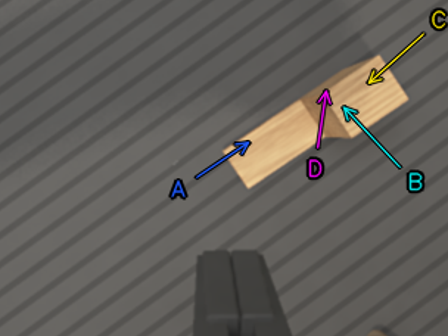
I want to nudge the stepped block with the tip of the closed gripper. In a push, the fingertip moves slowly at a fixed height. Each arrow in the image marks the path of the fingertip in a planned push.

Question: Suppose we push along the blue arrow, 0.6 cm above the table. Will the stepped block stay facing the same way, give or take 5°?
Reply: Yes
